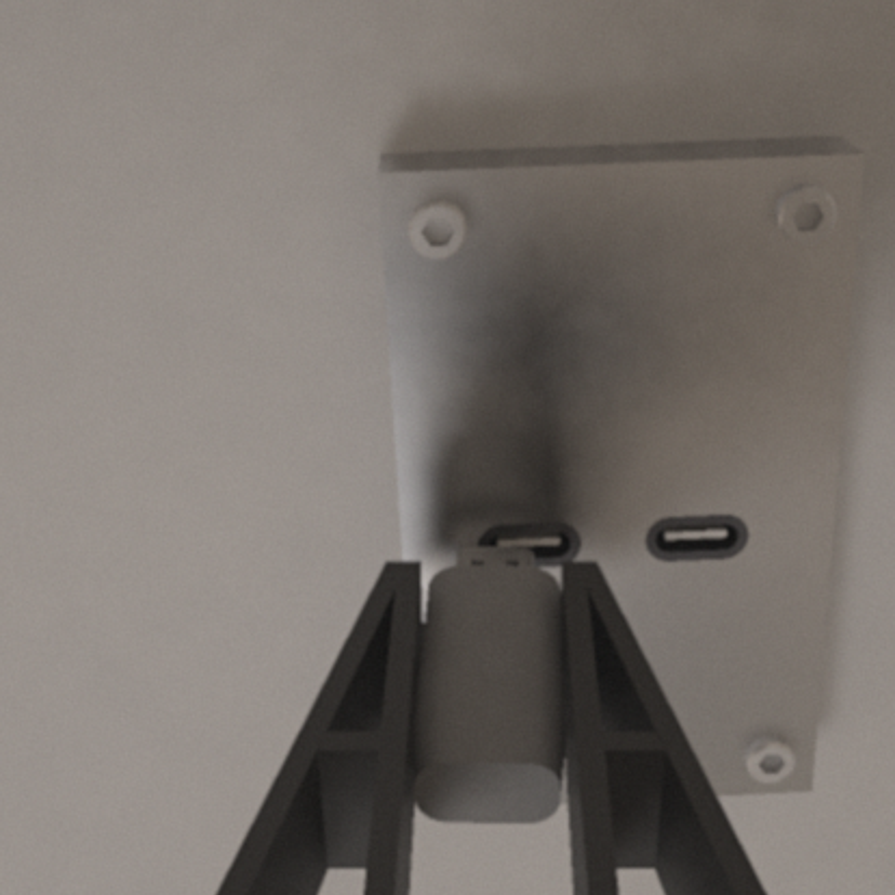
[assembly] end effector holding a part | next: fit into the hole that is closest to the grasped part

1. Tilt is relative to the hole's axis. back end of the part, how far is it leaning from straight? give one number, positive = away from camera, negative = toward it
+7°
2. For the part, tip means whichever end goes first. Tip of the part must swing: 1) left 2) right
1
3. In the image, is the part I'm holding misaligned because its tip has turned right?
Yes
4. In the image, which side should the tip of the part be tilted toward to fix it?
Left
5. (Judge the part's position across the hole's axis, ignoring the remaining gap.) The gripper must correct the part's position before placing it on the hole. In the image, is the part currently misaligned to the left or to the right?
To the left
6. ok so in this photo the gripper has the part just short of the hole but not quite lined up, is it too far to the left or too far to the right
too far to the left
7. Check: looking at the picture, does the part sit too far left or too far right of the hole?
Too far left
